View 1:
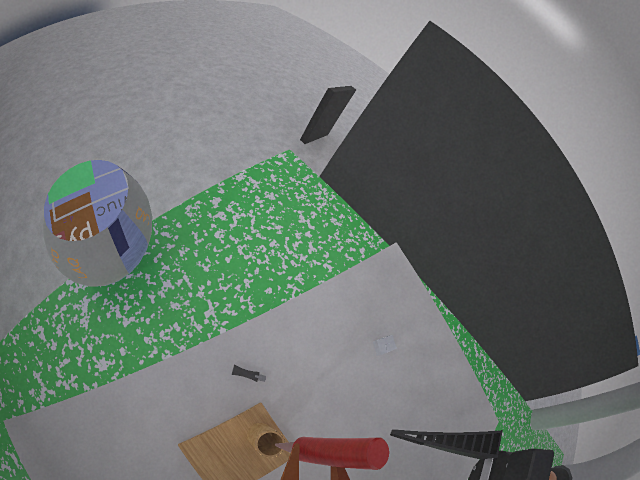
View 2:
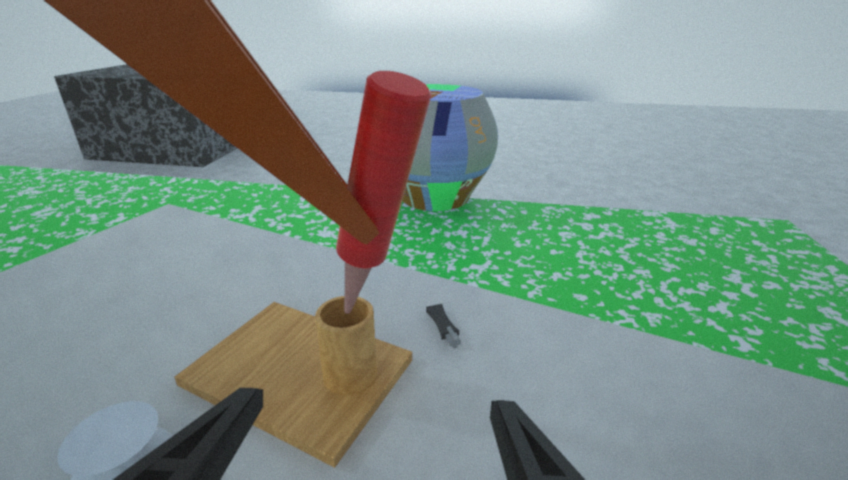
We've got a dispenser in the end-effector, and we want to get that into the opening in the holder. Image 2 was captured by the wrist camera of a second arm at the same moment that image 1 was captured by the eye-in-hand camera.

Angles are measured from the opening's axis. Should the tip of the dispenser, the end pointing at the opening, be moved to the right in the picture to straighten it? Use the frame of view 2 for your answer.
Yes

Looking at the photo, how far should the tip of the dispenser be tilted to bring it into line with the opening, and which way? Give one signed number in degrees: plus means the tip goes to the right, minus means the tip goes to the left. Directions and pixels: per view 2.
12°

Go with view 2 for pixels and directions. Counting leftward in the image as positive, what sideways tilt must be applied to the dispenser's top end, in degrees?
12°

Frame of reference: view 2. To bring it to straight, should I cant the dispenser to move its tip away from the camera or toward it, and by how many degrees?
Tip toward the camera, 13°

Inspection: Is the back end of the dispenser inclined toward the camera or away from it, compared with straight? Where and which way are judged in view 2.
The back end is inclined 13° toward the camera.

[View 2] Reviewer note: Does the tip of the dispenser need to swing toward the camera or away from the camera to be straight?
The tip needs to swing 13° toward the camera.

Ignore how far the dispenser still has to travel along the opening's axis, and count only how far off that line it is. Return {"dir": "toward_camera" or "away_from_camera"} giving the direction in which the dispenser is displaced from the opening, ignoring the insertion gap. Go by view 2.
{"dir": "toward_camera"}

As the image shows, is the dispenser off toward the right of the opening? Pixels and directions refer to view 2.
Yes

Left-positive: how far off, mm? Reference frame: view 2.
-1.2 mm
